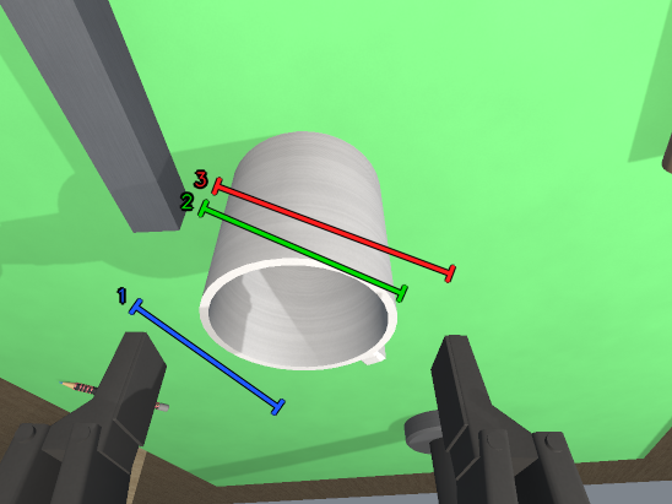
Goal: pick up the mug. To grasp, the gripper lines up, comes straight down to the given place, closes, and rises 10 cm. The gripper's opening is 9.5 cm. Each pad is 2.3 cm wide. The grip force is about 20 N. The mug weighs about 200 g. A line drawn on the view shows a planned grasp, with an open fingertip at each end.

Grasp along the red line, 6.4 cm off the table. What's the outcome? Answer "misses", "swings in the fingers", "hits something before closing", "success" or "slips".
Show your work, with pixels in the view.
Open fingertips: (216, 186) and (450, 273)
Way in: clear.
The fingers overlap it by 1.6 cm from their tips.
They meet a corner or a slope.
That's too steep for friction to hold.
Answer: slips
